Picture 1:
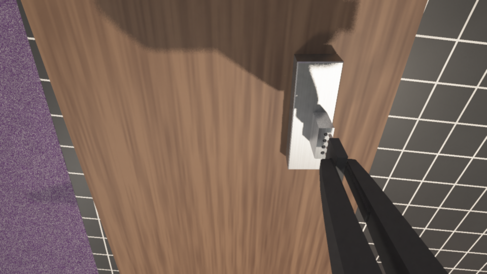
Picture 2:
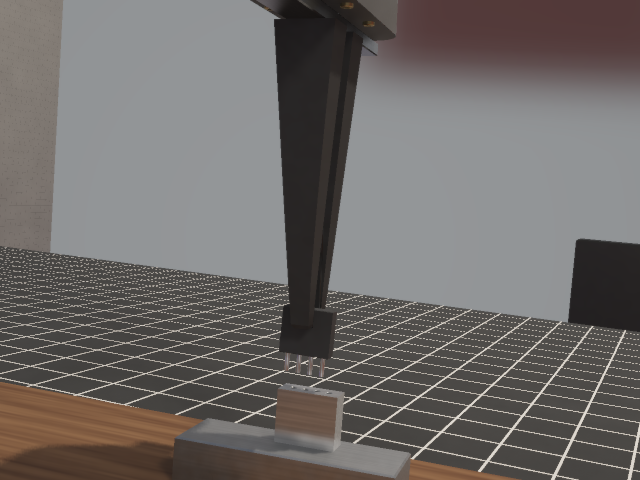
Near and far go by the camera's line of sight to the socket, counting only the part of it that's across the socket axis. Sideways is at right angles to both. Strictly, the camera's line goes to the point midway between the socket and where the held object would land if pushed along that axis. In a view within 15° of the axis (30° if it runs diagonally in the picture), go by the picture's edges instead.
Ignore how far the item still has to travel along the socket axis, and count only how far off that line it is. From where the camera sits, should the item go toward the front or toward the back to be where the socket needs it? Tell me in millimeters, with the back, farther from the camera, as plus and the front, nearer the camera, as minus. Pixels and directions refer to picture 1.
+3.4 mm
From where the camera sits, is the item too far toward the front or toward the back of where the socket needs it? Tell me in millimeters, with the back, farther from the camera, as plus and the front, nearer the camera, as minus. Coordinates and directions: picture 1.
-3.4 mm
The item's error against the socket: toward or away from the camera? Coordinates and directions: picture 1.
Toward
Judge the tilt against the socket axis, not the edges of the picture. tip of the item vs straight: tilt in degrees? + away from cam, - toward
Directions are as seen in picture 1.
-2°
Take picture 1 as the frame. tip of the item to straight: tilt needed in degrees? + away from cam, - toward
+2°
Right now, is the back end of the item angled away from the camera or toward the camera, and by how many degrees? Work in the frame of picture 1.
Away from the camera, 2 degrees
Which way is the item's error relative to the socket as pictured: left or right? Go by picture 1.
Right
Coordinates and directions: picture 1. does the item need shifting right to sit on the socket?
no
